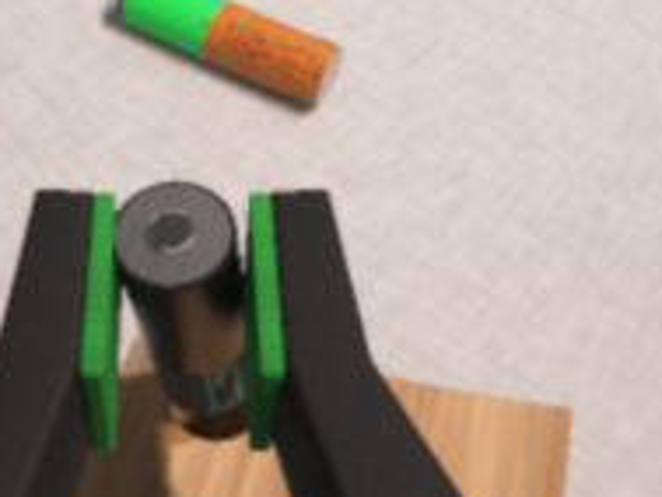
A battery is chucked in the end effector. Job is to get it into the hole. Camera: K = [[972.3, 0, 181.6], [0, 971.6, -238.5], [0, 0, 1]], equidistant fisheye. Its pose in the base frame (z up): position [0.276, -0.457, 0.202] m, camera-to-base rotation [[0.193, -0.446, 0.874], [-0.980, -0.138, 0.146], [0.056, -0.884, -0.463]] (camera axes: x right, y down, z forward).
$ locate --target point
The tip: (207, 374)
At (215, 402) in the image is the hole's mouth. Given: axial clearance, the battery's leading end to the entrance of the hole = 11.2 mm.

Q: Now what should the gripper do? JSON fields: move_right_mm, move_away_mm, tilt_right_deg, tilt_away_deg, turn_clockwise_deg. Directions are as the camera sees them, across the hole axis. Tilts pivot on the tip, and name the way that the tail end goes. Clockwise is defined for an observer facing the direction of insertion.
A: {"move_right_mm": 2.2, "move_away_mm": 0.6, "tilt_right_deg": 7, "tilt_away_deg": 9, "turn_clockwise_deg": 0}
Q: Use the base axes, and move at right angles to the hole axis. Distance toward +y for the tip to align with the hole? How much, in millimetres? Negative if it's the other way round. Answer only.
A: -2
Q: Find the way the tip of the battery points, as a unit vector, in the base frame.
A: [0.15, -0.12, -0.98]
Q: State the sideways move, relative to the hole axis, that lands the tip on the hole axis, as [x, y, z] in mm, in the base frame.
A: [0.6, -2.1, 0.0]
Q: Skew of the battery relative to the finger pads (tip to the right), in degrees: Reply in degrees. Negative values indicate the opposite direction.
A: +5.6
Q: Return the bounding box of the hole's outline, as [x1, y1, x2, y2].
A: [169, 364, 261, 441]
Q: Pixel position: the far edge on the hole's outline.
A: (222, 364)
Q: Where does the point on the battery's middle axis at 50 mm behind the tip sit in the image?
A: (172, 233)
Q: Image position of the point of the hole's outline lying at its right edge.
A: (261, 409)
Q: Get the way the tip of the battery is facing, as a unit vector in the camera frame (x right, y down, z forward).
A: [0.10, 0.81, 0.57]
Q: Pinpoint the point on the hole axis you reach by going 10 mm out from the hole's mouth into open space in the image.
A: (221, 376)
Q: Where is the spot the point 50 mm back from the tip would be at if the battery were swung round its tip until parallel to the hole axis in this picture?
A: (239, 185)
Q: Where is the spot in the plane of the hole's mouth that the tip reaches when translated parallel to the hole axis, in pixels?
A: (201, 403)
